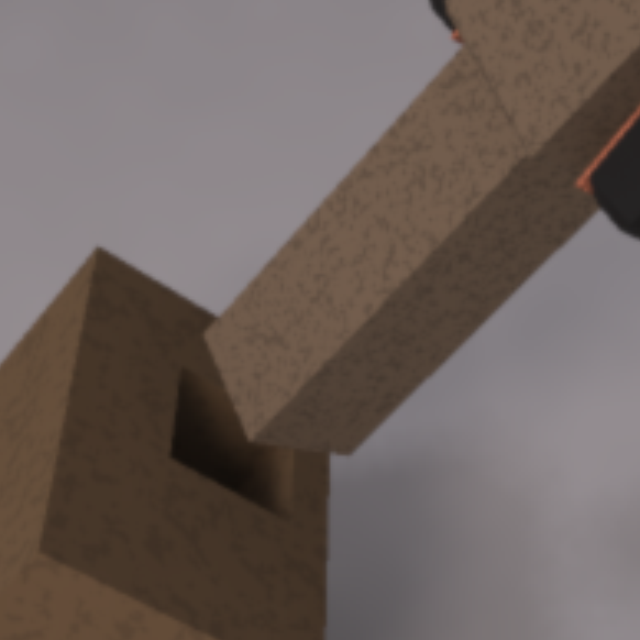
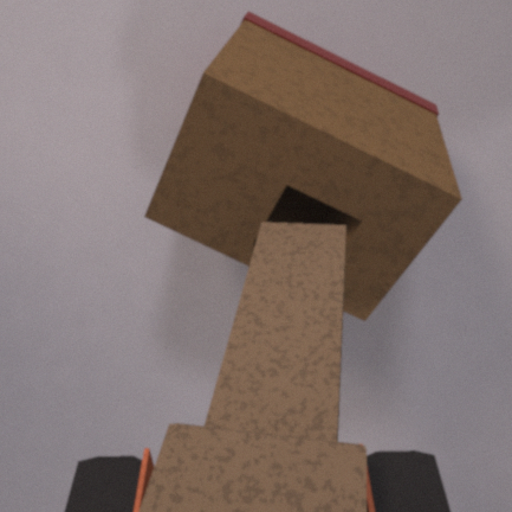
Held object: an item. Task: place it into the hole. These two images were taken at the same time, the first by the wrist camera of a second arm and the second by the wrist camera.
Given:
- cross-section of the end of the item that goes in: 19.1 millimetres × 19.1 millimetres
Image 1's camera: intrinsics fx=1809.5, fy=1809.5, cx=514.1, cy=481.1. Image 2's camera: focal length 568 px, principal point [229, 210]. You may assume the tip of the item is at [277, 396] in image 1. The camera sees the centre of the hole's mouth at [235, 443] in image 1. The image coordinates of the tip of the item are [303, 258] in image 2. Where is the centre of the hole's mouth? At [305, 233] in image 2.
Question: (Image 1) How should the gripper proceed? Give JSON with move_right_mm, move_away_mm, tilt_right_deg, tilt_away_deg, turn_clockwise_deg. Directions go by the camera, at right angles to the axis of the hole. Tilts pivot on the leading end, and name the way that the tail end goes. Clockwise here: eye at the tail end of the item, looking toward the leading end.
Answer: {"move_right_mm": 0.4, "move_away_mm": -0.3, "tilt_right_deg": 0, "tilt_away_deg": 0, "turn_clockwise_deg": 28}
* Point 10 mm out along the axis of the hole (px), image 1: [275, 401]
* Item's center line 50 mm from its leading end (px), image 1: [503, 158]
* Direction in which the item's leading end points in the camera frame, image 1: [-0.65, 0.59, 0.48]
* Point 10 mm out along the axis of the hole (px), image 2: [301, 256]
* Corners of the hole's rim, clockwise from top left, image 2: [286, 184], [362, 221], [322, 278], [252, 245]
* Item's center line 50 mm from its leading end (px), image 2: [277, 436]
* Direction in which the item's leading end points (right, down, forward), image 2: [0.20, -0.50, 0.84]
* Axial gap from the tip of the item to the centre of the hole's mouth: 0.0106 m
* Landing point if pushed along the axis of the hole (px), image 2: [307, 233]
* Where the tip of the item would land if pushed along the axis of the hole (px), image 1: [234, 440]
